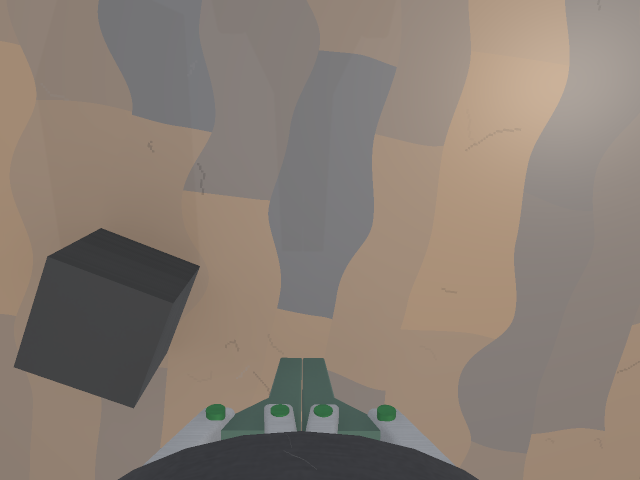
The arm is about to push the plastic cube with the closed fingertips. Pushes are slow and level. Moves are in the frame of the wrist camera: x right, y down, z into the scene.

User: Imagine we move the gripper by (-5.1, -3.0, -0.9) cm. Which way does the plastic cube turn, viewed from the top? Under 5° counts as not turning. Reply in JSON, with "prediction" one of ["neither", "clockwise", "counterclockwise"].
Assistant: {"prediction": "counterclockwise"}

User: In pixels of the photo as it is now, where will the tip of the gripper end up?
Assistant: (123, 292)

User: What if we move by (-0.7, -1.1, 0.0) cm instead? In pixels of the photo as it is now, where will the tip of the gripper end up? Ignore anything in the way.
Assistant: (279, 349)

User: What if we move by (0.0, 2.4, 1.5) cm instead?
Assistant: (303, 443)
